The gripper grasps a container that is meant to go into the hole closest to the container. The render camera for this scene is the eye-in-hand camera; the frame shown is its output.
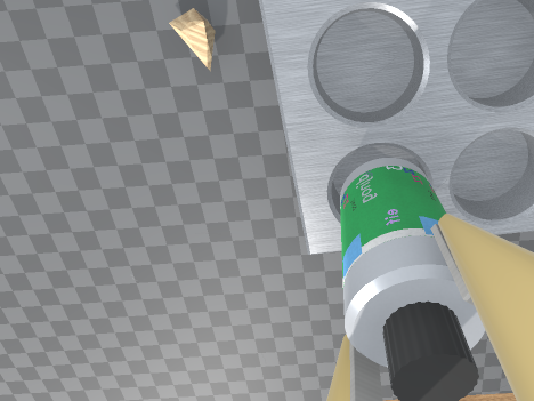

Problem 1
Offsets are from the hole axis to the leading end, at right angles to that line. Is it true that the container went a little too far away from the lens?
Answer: Yes

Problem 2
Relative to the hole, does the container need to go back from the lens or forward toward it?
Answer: Forward toward the lens, 1 mm.

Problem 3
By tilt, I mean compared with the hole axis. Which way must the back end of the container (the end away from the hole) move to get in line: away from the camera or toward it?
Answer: Toward it

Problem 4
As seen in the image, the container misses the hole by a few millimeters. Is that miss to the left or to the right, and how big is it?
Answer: To the right, 1 mm

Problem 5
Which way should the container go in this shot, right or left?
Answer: It should go left.

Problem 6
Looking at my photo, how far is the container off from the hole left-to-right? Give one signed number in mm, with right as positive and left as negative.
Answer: +1 mm
